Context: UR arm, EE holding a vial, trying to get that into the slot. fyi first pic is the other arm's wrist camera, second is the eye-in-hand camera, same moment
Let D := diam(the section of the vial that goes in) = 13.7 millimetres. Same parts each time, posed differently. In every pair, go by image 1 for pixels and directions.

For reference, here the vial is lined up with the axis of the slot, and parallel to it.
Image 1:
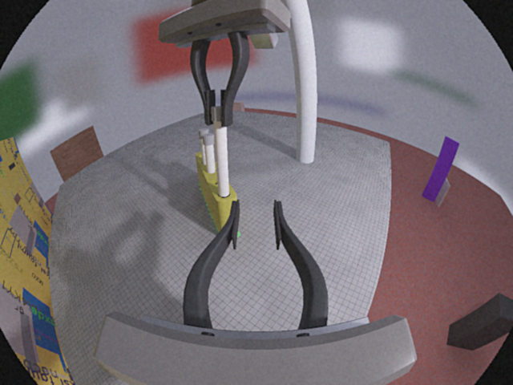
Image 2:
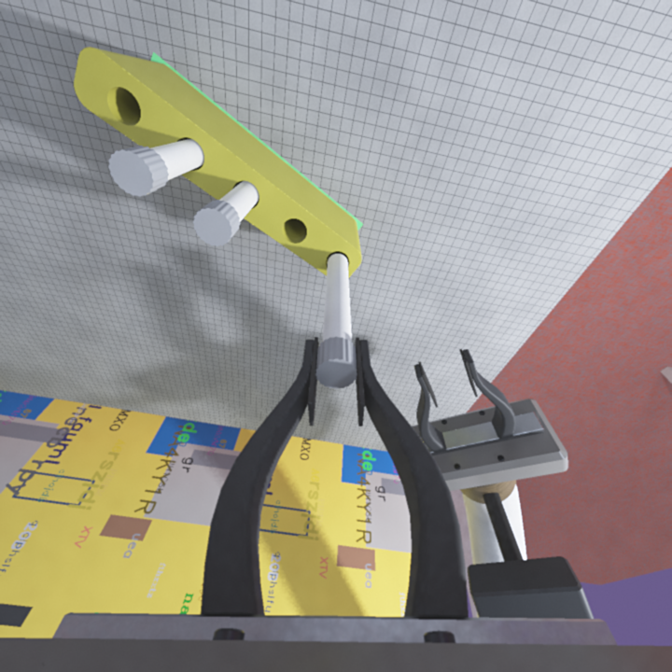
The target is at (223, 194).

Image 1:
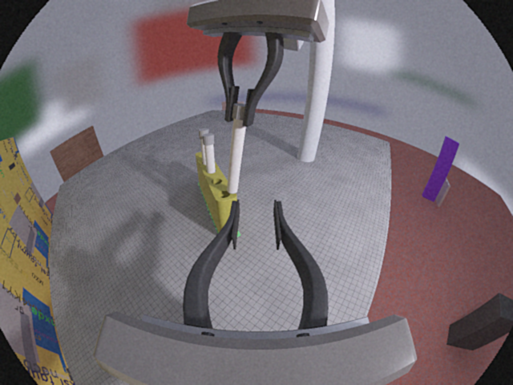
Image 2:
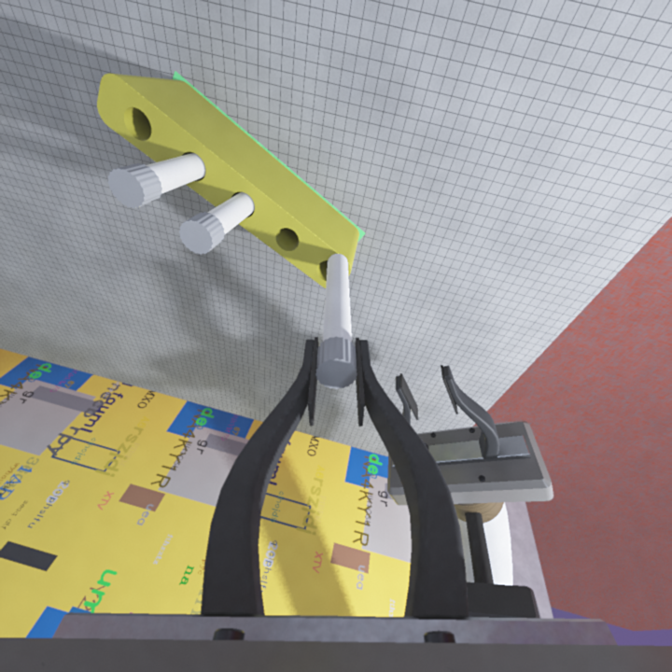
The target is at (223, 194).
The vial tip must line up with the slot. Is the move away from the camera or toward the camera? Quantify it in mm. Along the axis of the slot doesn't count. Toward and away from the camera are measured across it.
2.6 mm toward
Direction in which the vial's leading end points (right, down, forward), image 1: [-0.16, 0.76, 0.63]

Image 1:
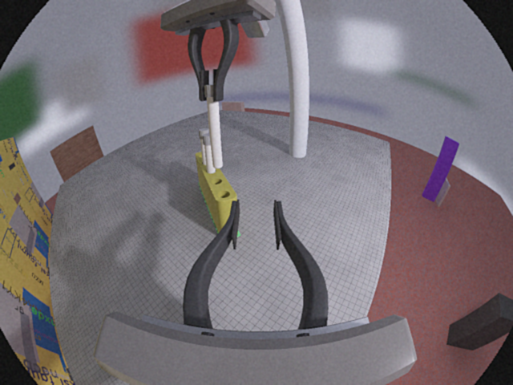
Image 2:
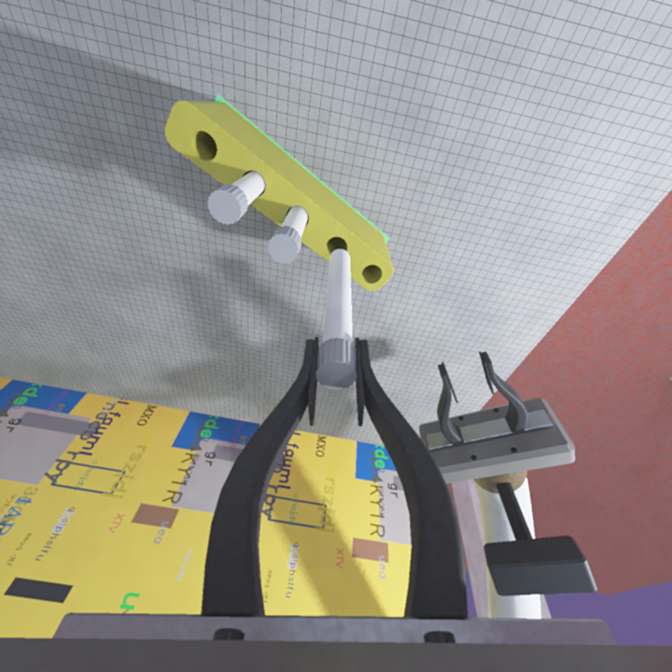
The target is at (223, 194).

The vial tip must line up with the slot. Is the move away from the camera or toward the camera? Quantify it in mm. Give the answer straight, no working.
34.1 mm toward
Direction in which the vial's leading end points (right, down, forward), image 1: [-0.02, 0.78, 0.63]

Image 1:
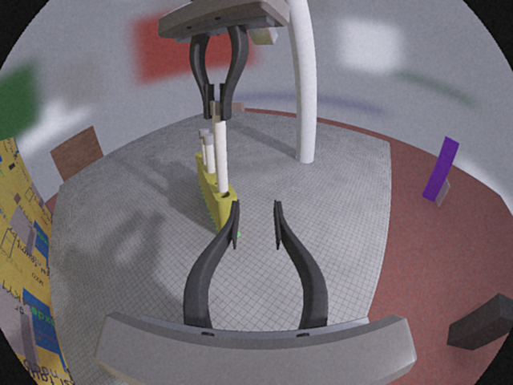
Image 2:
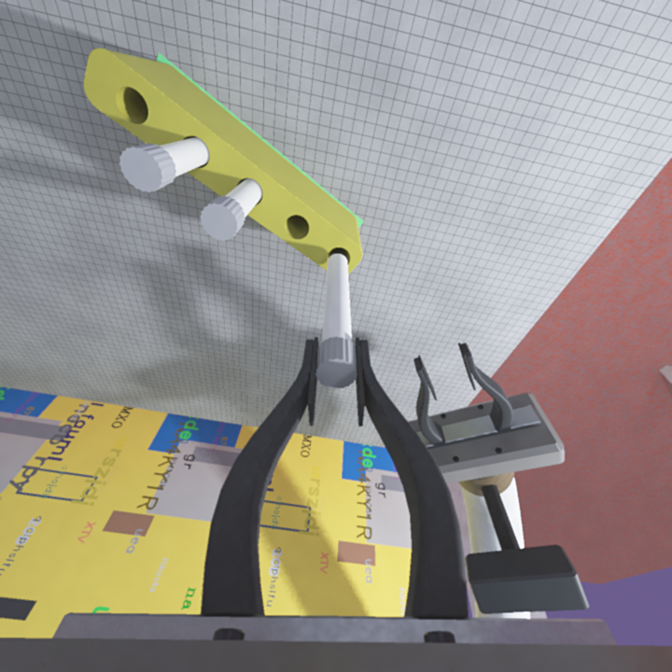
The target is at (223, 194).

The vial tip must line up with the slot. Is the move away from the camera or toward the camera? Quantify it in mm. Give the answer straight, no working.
0.4 mm toward
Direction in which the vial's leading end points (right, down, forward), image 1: [-0.04, 0.80, 0.60]
